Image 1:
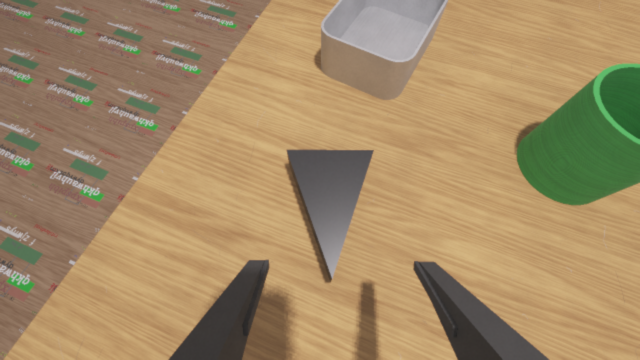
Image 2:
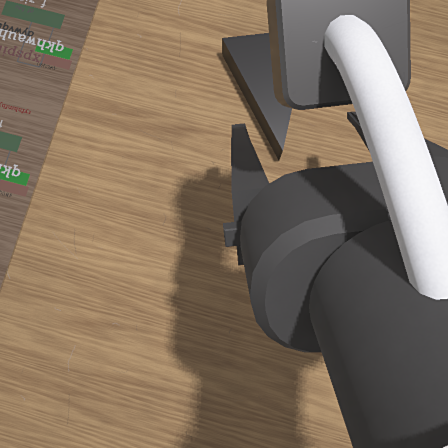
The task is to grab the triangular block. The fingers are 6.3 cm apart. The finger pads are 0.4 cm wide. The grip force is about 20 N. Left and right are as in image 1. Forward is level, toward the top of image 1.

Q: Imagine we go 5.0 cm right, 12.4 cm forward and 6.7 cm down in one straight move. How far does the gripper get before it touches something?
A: All the way
